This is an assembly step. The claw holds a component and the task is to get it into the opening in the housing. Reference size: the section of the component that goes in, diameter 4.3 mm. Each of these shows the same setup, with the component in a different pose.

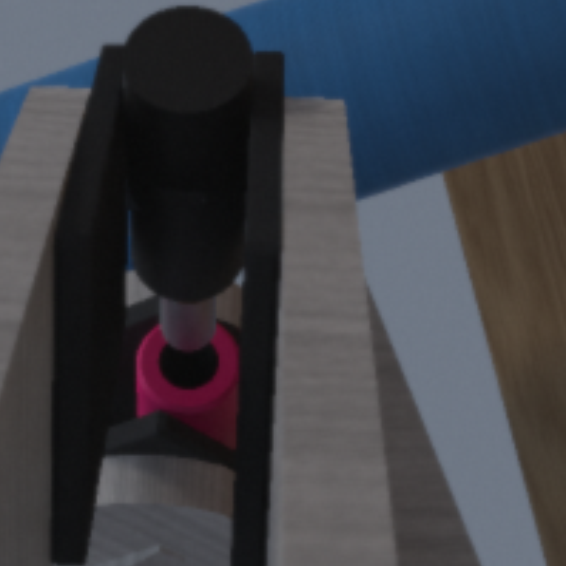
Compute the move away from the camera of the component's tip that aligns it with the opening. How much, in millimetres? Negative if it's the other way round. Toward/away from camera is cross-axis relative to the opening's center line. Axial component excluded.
0

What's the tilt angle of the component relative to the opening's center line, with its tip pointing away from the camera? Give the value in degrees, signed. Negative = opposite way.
0
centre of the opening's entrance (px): (188, 361)
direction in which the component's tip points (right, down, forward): [-0.03, 0.66, 0.75]
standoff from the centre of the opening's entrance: 6 mm

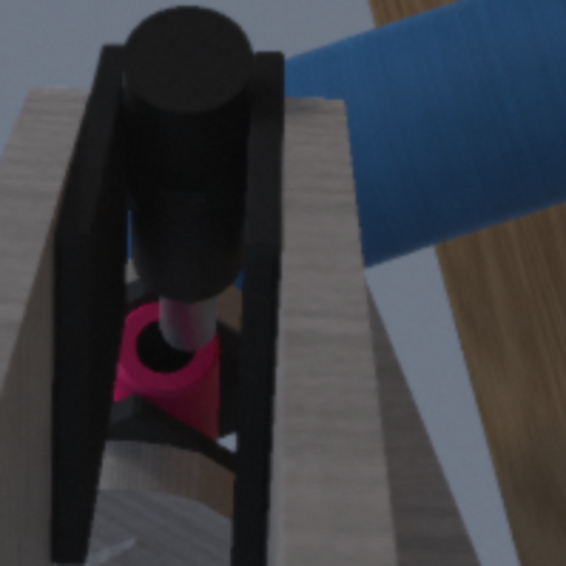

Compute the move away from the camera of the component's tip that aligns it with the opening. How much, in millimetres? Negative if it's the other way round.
0

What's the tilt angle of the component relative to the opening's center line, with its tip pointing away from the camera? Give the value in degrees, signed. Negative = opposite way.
3
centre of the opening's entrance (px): (165, 345)
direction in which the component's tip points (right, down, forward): [-0.03, 0.66, 0.75]
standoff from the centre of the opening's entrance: 2 mm

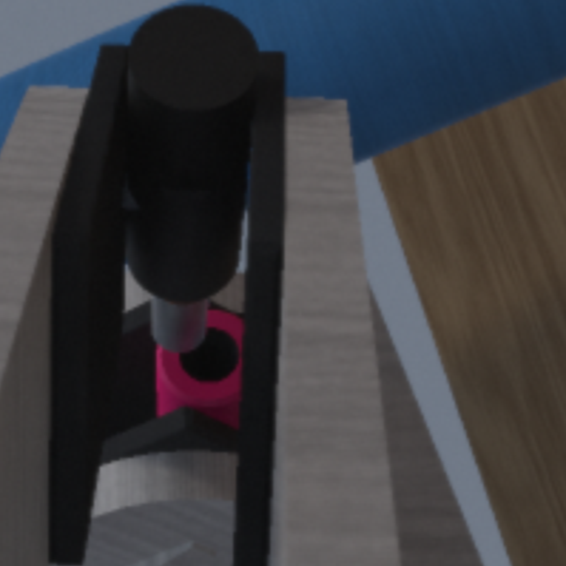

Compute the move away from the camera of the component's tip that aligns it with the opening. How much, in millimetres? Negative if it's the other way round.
0

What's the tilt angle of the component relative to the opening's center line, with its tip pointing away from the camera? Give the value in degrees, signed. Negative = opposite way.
0
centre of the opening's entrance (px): (209, 354)
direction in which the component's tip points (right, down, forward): [-0.06, 0.67, 0.74]
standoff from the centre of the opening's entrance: 5 mm

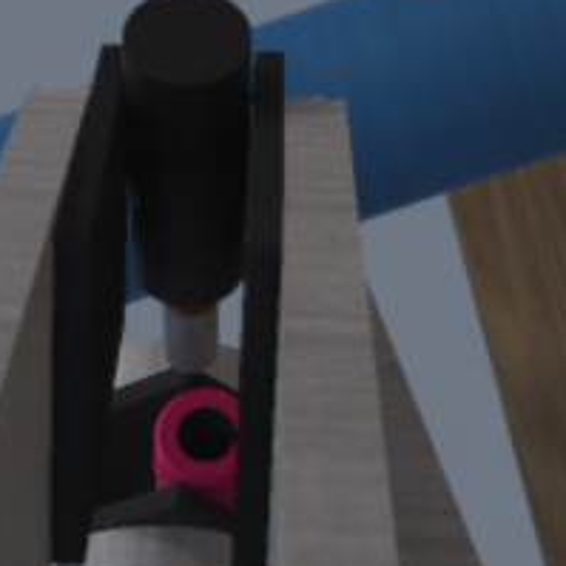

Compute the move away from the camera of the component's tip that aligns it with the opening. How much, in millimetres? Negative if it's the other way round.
-1

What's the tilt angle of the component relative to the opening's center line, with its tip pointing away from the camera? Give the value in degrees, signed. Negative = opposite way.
-6
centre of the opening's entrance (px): (206, 434)
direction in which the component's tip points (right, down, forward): [-0.02, 0.74, 0.67]
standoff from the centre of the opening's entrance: 13 mm

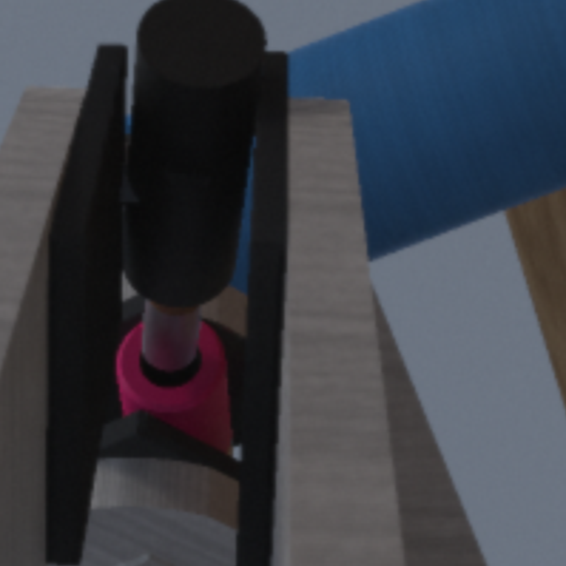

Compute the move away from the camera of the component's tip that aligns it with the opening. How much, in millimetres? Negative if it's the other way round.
0

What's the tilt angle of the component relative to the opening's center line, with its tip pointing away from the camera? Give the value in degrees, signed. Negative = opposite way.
-3
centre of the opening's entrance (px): (170, 359)
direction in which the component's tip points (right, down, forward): [-0.09, 0.73, 0.67]
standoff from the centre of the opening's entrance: 1 mm

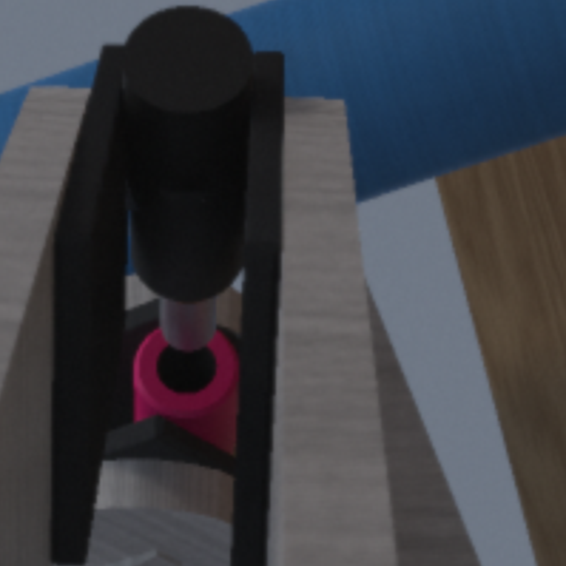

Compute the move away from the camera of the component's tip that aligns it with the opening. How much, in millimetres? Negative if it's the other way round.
0

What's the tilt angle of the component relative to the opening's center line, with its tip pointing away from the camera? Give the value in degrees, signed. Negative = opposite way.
0
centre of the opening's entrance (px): (186, 366)
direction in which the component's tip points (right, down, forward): [-0.03, 0.66, 0.75]
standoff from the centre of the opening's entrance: 6 mm

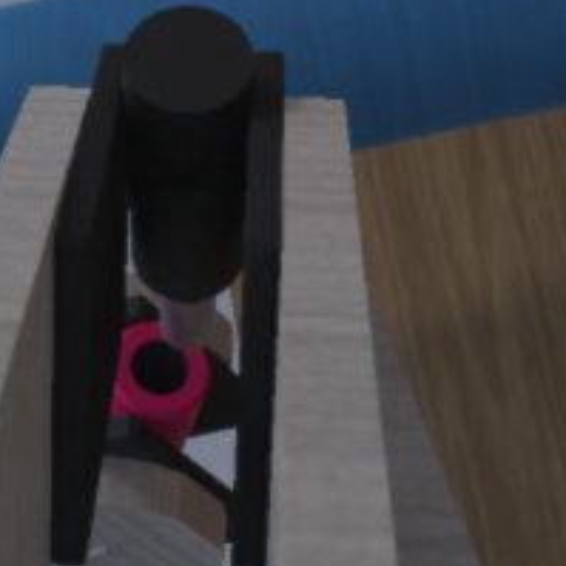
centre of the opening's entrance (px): (159, 367)
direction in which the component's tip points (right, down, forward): [-0.03, 0.66, 0.75]
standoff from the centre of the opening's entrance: 8 mm

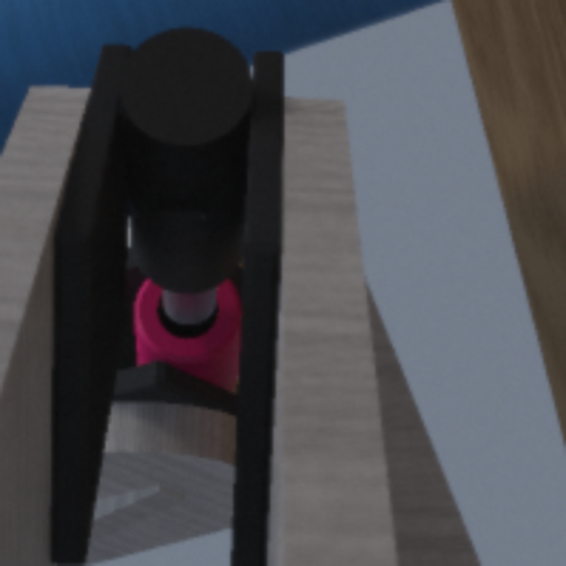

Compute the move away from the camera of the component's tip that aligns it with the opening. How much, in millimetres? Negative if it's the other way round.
0

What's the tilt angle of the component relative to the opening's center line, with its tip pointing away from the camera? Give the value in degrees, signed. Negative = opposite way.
1
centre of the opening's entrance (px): (187, 309)
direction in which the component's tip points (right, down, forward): [-0.03, 0.57, 0.82]
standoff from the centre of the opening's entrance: 1 mm
